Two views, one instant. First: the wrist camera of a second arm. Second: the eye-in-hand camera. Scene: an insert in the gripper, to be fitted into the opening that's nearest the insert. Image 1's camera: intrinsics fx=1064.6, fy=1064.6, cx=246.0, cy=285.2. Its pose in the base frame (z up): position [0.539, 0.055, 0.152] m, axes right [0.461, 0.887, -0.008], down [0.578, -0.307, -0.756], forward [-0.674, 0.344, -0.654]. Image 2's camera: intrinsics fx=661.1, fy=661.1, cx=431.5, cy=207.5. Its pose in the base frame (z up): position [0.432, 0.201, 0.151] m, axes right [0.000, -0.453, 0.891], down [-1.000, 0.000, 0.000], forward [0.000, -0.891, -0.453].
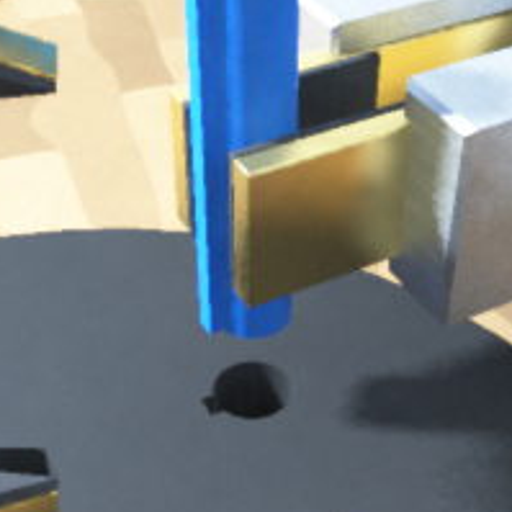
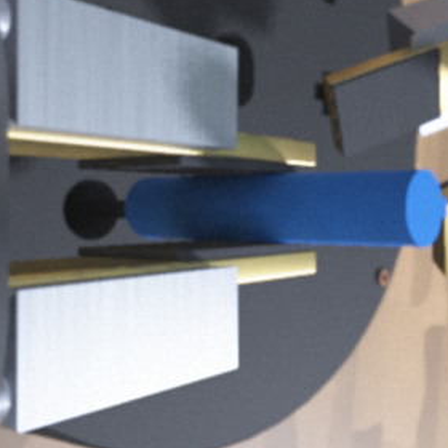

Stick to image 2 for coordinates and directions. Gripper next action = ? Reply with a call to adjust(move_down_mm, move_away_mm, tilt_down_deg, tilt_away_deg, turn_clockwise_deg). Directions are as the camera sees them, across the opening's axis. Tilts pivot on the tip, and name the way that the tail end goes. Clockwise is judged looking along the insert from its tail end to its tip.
adjust(0.4, 0.0, 0, 0, 0)
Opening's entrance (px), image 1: [252, 389]
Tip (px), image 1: [252, 311]
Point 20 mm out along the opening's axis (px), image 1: [251, 298]
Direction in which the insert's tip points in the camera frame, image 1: [0.01, 0.76, 0.65]
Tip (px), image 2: [151, 207]
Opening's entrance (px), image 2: [92, 209]
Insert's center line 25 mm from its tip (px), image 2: [248, 208]
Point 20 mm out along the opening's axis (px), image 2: [159, 209]
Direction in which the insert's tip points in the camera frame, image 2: [-0.89, 0.00, 0.45]
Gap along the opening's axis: 17.6 mm
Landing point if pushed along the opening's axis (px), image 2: [92, 207]
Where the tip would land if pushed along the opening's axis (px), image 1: [253, 390]
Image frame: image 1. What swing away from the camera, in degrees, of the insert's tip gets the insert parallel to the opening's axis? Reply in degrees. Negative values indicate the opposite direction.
0
